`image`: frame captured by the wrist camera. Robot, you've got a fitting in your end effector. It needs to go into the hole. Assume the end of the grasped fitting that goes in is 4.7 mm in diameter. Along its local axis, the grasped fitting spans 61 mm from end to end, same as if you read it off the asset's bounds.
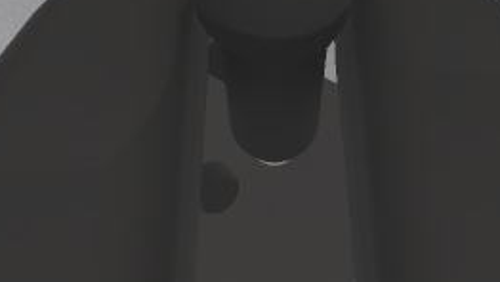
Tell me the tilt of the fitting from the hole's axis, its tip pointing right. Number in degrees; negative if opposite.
-8.5
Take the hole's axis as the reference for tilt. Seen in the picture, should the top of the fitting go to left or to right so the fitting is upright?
left
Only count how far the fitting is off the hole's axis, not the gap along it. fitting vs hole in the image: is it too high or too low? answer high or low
high
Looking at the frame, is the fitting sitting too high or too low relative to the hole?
Too high
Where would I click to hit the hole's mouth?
[213, 187]
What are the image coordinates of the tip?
[274, 141]
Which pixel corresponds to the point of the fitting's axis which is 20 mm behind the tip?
[274, 68]
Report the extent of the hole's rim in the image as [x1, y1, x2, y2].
[188, 161, 238, 213]
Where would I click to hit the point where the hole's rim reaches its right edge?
[238, 186]
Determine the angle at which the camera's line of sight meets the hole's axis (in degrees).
18.1°
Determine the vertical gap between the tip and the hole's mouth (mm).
5.0 mm
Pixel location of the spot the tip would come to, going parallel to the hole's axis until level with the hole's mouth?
[281, 155]
